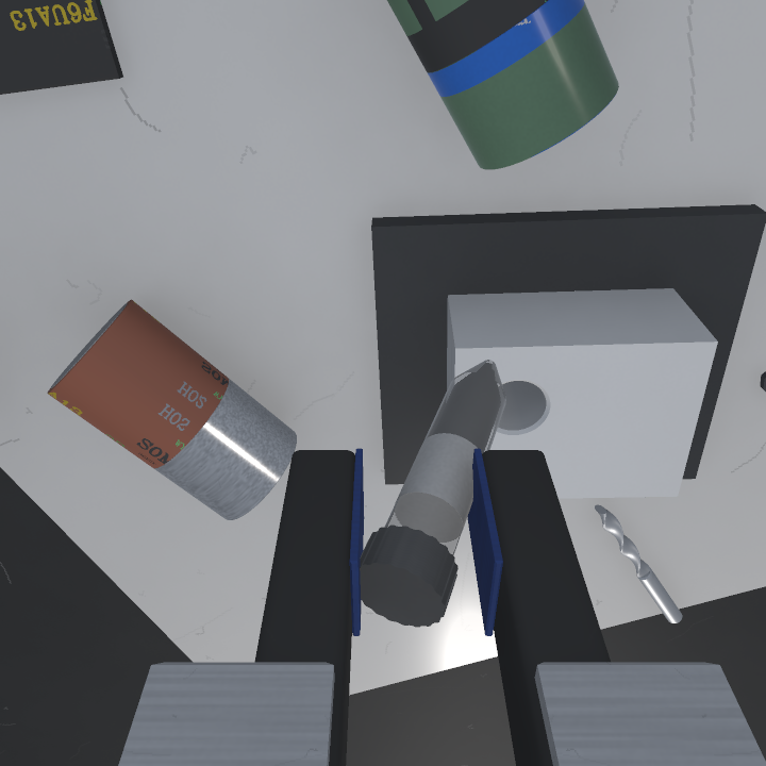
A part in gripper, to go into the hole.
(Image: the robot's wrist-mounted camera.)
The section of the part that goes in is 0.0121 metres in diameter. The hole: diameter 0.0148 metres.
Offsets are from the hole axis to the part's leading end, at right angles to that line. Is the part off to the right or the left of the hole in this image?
The left

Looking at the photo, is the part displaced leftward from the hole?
Yes

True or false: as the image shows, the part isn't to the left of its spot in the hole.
False

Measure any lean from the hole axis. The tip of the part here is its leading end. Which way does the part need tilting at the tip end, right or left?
Left

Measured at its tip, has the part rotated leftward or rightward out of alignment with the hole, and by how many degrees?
Rightward, 20°

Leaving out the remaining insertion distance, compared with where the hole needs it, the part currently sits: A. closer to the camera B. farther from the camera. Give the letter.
A
